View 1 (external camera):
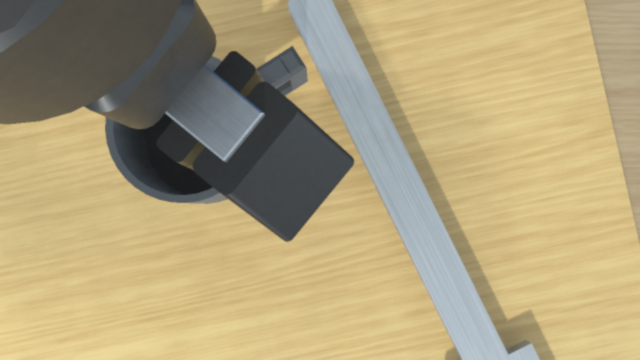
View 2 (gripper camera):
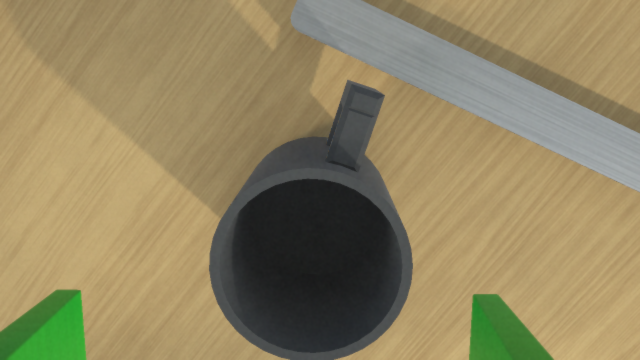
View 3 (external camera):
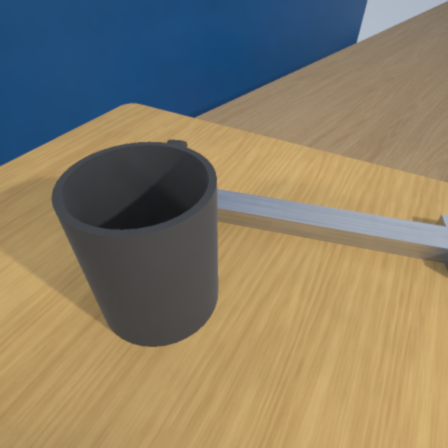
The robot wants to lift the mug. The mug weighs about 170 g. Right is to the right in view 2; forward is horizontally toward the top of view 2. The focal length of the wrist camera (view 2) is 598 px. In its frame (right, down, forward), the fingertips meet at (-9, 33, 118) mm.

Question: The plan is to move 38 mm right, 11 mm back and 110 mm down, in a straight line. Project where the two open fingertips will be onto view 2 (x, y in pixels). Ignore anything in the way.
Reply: (302, 239) and (502, 241)

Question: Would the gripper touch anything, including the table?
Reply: No
